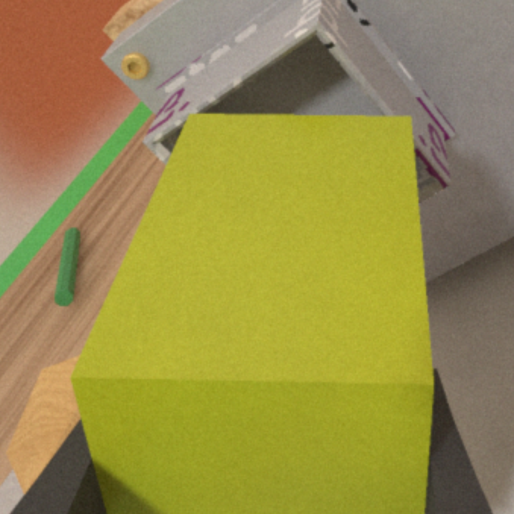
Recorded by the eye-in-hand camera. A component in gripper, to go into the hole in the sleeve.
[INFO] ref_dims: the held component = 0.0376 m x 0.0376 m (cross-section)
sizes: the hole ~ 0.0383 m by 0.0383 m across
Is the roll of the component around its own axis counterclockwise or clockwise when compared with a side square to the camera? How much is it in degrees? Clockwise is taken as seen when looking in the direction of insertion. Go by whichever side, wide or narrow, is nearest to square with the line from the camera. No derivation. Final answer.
counterclockwise, 9 degrees
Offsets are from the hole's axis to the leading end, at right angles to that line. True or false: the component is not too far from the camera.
False
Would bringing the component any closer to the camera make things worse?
No
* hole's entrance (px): x=298, y=165
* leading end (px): x=303, y=205
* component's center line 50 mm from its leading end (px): x=270, y=442
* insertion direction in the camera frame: [0.02, -0.50, 0.87]
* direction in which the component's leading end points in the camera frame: [0.02, -0.50, 0.87]
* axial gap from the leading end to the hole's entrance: 0.011 m
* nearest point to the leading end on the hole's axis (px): x=292, y=198
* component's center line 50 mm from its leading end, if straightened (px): x=270, y=442
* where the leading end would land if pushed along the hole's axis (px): x=308, y=172
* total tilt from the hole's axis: 0 degrees
